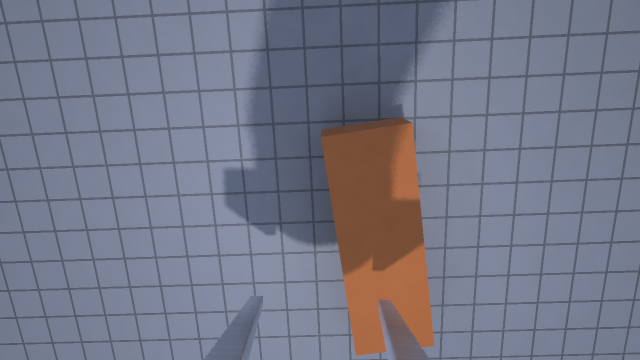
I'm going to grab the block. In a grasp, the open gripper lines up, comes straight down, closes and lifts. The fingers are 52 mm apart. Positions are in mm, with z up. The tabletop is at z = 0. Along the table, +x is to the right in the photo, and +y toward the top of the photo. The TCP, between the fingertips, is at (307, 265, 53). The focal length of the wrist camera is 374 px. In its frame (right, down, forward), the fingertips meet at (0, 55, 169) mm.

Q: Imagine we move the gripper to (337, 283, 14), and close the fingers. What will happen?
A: It's held firmly, and lifts cleanly.

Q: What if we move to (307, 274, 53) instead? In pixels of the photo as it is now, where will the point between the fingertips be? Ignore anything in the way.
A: (320, 283)

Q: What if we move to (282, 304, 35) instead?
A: (267, 206)

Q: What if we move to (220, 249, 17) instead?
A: (165, 287)

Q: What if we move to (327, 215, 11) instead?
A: (354, 336)
